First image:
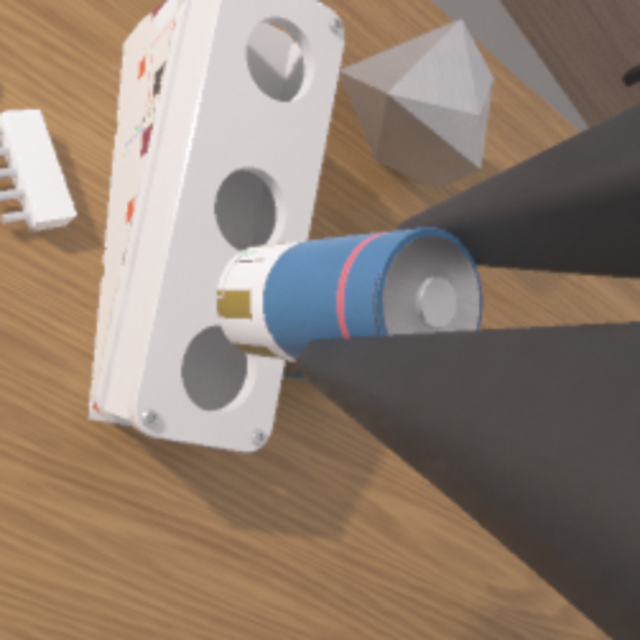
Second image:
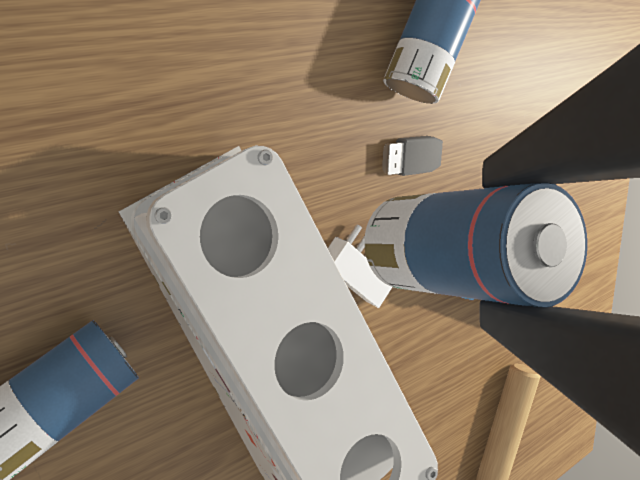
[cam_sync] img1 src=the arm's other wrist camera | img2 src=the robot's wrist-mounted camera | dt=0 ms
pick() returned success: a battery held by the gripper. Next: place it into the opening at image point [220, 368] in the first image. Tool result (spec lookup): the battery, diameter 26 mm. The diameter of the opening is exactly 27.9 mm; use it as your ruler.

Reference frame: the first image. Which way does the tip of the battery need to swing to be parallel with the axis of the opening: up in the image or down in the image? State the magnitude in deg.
0.0°

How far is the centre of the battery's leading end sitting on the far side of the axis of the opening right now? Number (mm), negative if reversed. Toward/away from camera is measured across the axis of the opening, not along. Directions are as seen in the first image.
-22.4
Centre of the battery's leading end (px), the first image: (262, 301)
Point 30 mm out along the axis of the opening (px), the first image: (278, 379)
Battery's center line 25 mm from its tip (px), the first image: (334, 302)
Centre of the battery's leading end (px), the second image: (402, 242)
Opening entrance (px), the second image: (240, 236)
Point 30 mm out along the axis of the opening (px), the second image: (277, 236)
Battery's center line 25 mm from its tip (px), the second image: (463, 243)
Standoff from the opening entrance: 50.3 mm
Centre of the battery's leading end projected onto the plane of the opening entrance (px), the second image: (317, 240)
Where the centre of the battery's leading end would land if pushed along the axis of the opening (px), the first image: (163, 300)

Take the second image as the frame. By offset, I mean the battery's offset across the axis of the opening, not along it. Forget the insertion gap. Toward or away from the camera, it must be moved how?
Toward the camera

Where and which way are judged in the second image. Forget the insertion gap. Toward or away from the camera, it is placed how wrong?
Too far away from the camera
